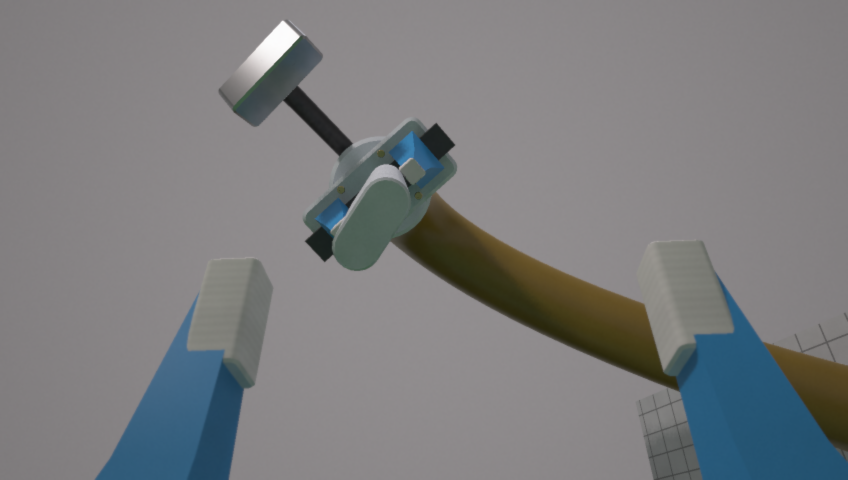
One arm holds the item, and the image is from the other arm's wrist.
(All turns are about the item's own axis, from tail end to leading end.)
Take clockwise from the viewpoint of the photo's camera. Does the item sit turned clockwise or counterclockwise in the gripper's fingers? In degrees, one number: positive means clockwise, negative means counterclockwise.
-15
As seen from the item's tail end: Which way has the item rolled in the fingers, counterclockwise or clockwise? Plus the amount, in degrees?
Clockwise, 15°
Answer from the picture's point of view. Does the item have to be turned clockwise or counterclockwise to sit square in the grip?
Clockwise
